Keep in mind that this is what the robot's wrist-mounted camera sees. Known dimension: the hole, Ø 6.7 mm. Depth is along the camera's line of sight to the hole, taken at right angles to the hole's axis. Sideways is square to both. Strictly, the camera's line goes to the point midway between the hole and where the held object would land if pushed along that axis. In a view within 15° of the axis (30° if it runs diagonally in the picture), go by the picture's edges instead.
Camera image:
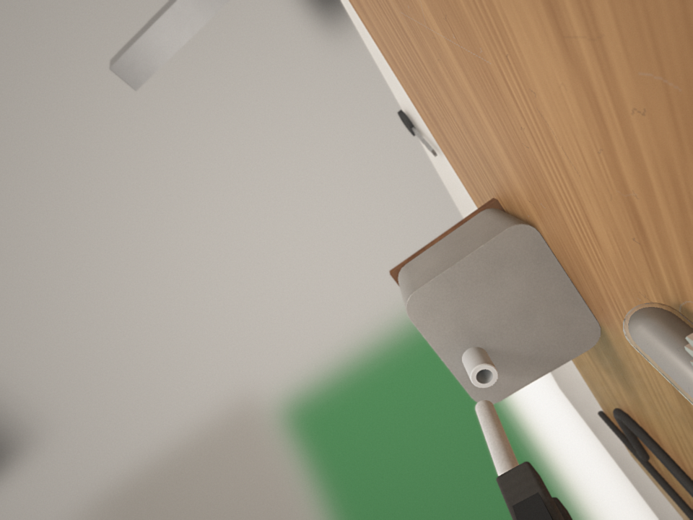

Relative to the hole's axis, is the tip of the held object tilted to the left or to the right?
right
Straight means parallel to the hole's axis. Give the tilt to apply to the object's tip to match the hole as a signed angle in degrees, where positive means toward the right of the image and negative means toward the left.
-2°
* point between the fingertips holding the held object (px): (531, 494)
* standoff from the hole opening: 22.0 mm
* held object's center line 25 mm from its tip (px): (505, 462)
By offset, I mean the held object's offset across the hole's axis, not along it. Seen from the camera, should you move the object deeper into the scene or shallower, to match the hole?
Deeper
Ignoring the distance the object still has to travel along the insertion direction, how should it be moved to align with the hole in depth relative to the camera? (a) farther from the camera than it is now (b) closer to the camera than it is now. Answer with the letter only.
a
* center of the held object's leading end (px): (484, 408)
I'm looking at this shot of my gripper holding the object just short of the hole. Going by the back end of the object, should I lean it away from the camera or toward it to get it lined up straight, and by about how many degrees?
Away from the camera, 3°
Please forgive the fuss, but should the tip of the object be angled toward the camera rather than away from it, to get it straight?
Yes
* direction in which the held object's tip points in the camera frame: [0.09, -0.26, 0.96]
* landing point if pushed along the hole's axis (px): (468, 372)
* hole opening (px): (484, 376)
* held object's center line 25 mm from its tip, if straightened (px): (510, 464)
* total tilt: 4 deg
